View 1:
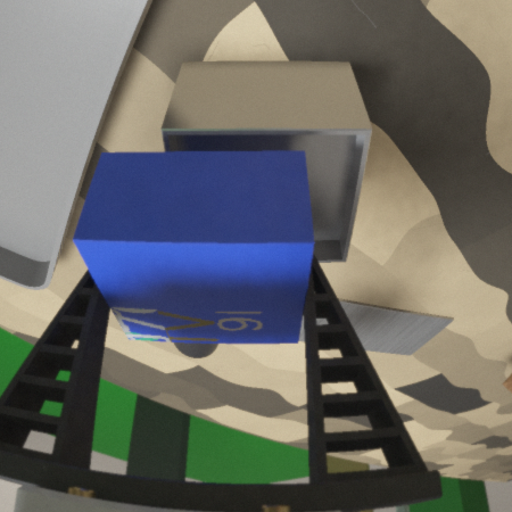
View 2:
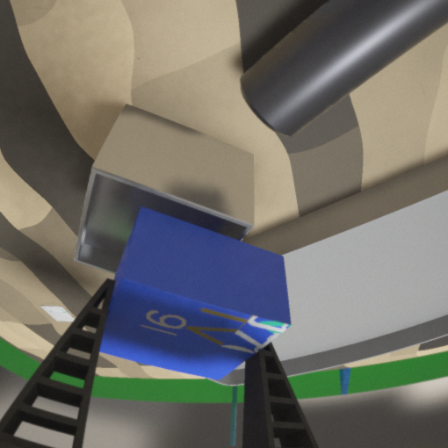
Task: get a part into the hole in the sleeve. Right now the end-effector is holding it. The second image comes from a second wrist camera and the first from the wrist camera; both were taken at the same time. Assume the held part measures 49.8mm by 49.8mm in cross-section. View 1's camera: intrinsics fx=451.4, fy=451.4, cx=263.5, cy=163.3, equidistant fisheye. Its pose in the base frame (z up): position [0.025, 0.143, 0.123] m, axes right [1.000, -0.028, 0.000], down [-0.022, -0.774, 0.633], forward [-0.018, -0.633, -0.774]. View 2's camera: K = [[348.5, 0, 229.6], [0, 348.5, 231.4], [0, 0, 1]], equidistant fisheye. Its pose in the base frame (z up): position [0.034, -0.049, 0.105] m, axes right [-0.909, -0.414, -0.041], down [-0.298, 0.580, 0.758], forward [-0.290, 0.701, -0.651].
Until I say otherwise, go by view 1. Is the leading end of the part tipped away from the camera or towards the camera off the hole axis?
towards
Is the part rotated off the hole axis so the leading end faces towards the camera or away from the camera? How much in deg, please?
towards, 5 deg
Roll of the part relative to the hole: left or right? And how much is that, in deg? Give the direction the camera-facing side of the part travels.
0 deg
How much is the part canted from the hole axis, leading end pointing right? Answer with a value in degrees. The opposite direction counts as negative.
-1
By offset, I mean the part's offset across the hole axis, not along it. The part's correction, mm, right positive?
16 mm
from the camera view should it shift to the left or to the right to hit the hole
to the right
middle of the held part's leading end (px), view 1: (209, 216)
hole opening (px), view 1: (266, 206)
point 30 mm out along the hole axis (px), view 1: (266, 292)
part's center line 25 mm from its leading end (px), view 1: (202, 295)
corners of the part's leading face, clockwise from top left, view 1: (102, 151), (304, 150), (294, 265), (141, 264)
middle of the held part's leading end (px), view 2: (188, 275)
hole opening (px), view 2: (151, 245)
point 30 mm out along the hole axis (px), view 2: (135, 320)
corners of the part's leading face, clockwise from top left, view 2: (141, 205), (283, 255), (221, 322), (109, 290)
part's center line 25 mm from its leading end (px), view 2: (181, 336)
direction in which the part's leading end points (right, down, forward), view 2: [0.01, -0.71, 0.71]
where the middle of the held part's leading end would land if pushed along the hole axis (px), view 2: (190, 261)
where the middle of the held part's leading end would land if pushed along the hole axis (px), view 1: (211, 201)
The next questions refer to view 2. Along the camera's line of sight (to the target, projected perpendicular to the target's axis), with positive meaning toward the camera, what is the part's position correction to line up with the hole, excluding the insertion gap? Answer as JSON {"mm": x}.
{"mm": 5}
